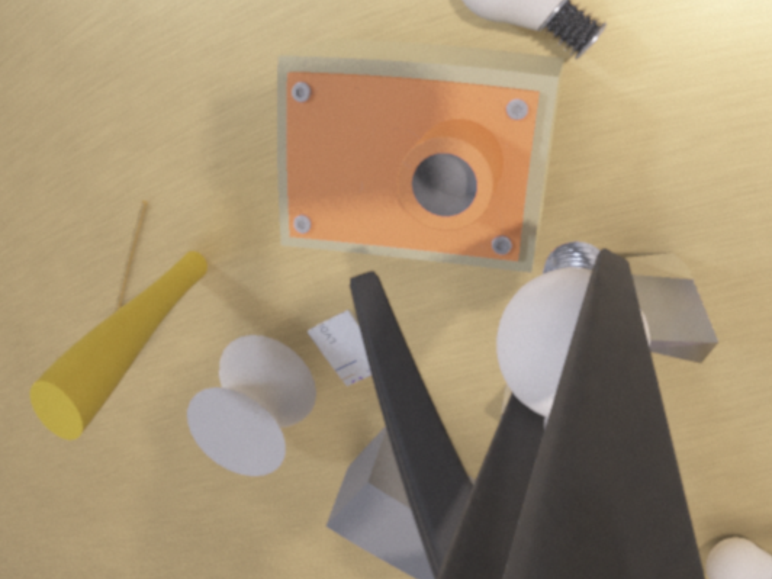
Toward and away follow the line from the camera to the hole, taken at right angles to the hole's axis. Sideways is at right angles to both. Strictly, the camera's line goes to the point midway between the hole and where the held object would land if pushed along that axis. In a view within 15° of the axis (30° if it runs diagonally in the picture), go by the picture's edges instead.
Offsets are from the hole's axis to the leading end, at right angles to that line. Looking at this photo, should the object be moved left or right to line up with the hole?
It should be moved left.
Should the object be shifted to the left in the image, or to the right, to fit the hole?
It should be shifted to the left.
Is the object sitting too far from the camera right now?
Yes
